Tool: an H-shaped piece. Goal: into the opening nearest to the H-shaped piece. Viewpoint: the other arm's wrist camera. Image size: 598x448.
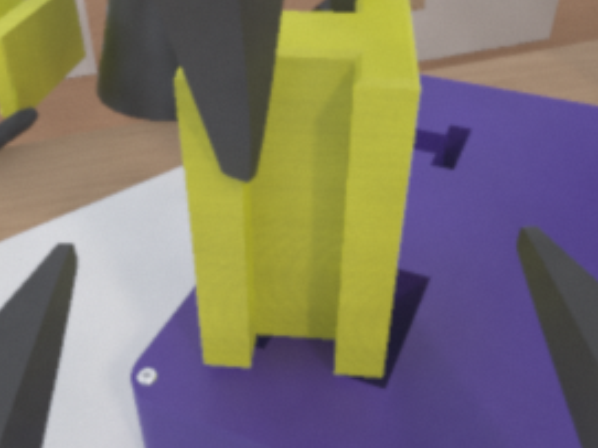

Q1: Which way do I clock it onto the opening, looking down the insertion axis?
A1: Clockwise
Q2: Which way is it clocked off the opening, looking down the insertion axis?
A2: Counterclockwise
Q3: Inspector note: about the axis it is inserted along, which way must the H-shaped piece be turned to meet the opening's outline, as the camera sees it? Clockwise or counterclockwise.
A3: clockwise
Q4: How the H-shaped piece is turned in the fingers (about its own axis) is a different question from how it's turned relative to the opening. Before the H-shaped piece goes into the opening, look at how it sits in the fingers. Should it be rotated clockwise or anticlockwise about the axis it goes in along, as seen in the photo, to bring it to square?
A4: It should be rotated clockwise.
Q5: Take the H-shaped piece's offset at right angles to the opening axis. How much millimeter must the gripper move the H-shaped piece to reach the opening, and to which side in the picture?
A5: 8.2 mm to the right
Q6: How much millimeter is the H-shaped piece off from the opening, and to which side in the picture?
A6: 8.2 mm to the left
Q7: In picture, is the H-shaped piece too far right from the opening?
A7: No
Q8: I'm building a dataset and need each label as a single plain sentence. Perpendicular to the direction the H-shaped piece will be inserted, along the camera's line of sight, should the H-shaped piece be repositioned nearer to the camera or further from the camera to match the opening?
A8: It should be repositioned further from the camera.
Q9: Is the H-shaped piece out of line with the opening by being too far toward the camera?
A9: Yes
